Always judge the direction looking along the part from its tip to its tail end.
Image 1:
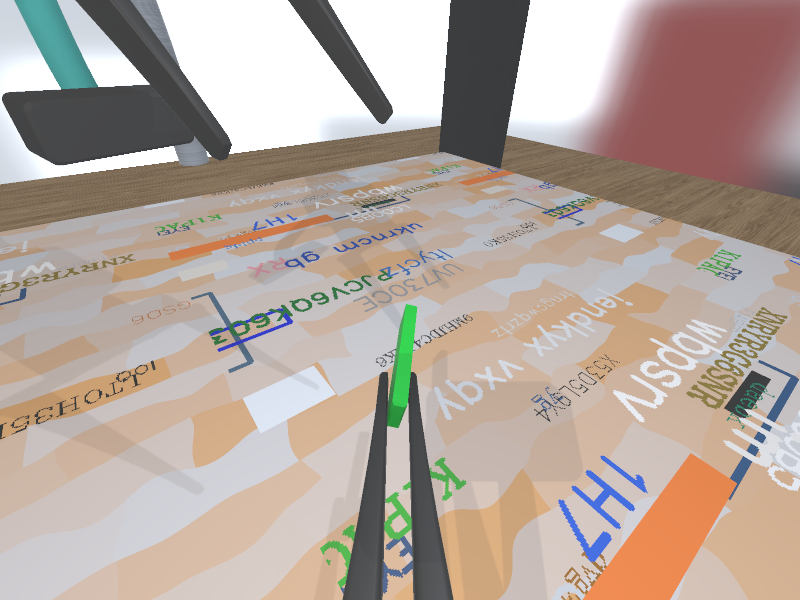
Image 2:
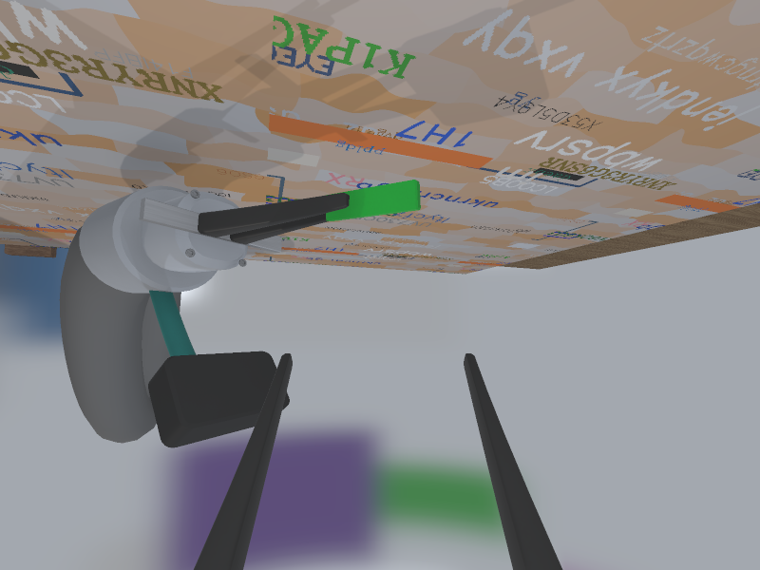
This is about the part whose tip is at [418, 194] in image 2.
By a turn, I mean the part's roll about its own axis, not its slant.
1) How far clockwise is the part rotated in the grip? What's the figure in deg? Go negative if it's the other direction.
-12
